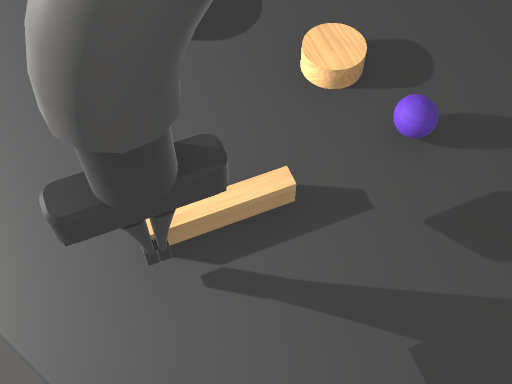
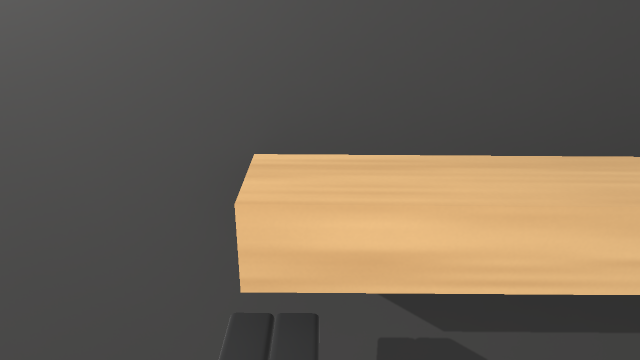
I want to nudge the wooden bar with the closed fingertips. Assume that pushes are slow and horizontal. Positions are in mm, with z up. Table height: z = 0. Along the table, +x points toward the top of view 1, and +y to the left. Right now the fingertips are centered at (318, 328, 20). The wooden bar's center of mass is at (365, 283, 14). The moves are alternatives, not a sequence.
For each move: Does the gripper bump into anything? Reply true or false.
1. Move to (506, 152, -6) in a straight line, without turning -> true
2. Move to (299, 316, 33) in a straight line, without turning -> false
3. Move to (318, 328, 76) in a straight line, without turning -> false
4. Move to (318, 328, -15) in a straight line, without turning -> true
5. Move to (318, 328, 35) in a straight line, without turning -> false
